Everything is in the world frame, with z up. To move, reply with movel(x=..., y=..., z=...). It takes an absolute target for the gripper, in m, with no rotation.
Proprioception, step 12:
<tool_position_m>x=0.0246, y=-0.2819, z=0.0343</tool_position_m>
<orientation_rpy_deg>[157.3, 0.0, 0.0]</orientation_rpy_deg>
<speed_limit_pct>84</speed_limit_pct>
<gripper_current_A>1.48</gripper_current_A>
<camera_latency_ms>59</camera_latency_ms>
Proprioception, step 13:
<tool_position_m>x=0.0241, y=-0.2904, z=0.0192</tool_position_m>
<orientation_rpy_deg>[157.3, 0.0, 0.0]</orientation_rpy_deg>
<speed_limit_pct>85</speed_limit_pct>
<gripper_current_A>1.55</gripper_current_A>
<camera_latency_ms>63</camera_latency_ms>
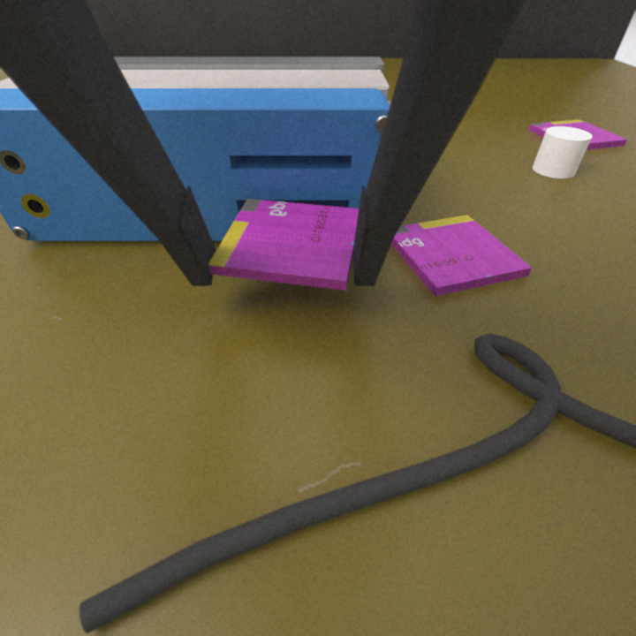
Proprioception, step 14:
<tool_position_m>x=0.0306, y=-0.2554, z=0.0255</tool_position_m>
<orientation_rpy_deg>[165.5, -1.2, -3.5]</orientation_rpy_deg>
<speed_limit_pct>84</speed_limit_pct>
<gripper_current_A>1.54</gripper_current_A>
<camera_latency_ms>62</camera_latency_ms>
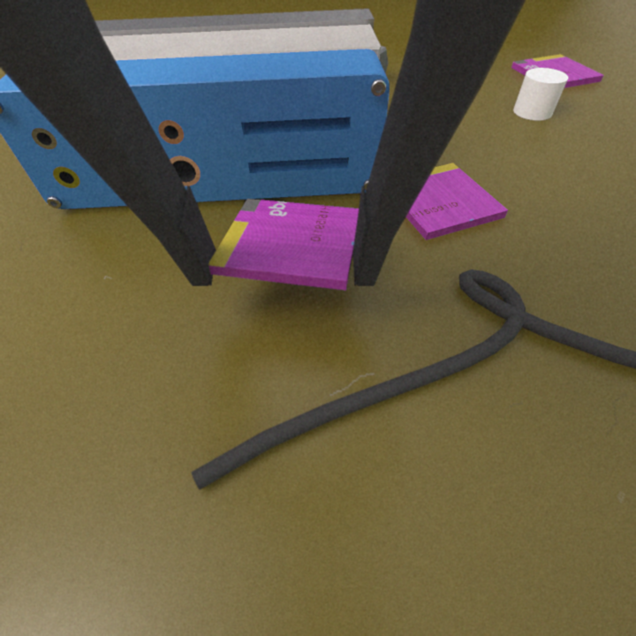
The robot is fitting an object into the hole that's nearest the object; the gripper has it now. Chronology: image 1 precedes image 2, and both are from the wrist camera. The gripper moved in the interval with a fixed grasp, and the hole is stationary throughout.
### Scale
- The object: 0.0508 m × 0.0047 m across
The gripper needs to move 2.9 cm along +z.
movel(x=0.0306, y=-0.2554, z=0.0545)

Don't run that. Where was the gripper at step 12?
x=0.0246, y=-0.2819, z=0.0343
